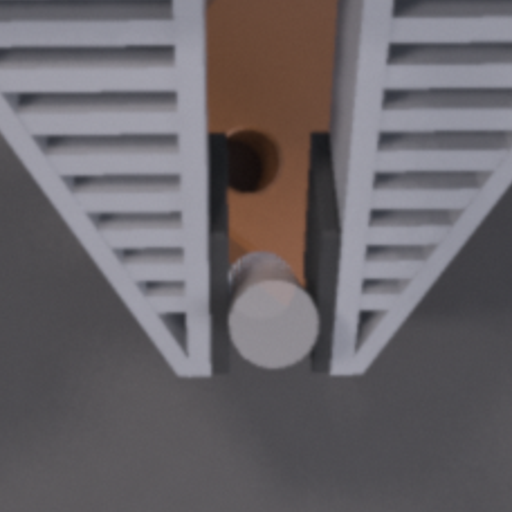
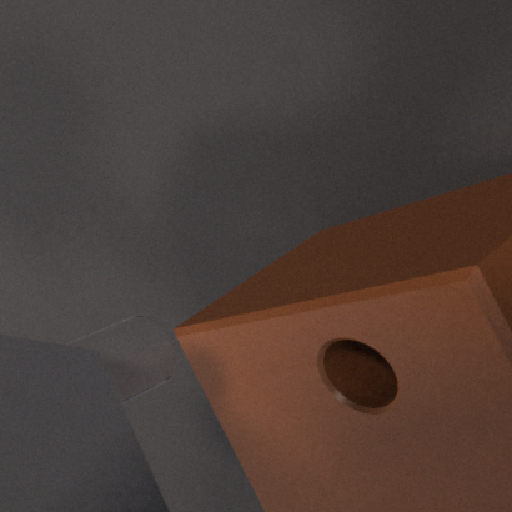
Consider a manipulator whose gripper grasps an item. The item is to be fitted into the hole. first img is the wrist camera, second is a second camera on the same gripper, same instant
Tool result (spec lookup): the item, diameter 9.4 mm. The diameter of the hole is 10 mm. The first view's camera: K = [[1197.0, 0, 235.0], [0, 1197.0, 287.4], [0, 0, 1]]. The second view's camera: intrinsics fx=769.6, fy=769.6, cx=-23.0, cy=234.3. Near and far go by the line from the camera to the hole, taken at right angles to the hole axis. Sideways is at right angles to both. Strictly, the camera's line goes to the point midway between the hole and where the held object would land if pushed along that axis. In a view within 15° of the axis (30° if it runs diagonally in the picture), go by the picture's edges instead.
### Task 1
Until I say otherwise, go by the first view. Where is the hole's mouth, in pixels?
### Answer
(248, 161)
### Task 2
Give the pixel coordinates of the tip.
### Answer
(260, 284)
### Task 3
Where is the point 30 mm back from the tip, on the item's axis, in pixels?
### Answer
(270, 312)
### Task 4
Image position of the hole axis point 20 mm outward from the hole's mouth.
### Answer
(268, 150)
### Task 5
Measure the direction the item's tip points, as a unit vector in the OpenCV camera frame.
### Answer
[-0.01, -0.11, 0.99]
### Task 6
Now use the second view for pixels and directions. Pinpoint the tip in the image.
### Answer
(150, 348)
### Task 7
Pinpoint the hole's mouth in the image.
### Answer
(356, 376)
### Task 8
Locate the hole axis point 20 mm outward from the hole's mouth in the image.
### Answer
(266, 455)
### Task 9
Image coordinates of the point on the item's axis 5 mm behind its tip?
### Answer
(123, 360)
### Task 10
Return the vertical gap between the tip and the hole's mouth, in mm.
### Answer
20.0 mm
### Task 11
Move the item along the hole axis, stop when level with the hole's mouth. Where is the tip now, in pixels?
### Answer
(244, 285)
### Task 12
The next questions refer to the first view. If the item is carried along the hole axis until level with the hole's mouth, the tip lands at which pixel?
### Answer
(241, 281)
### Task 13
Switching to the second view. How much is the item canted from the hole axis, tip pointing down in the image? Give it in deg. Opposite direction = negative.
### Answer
6
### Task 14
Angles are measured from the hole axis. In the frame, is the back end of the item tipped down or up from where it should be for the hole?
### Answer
up
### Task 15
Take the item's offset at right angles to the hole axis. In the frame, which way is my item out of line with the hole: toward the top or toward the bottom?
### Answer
top
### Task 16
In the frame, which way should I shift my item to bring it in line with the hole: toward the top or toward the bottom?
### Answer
bottom
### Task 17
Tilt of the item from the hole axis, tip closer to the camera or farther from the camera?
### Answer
Farther
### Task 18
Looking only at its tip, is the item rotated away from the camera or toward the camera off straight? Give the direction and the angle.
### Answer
Away from the camera, 5°
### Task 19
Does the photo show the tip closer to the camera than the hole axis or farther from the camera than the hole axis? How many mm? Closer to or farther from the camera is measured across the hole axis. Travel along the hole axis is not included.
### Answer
Farther, 4.4 mm
